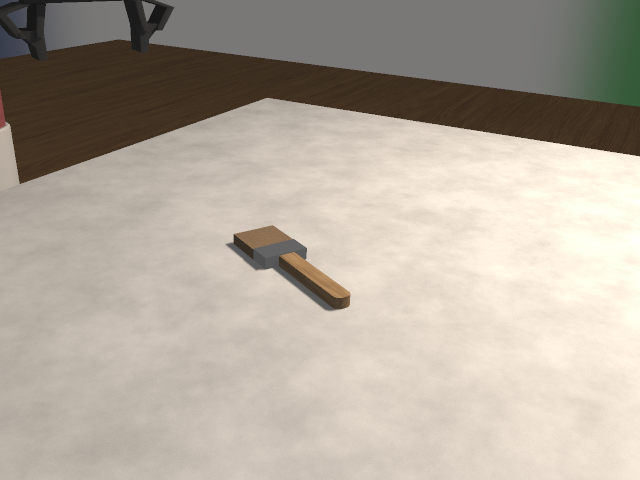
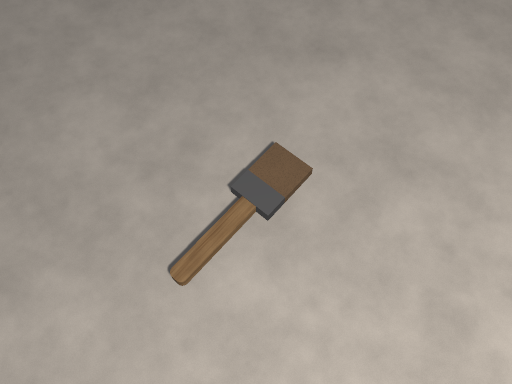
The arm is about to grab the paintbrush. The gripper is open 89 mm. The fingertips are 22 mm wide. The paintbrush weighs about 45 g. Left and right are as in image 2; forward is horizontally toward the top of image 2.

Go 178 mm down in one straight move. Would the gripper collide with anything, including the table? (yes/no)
no
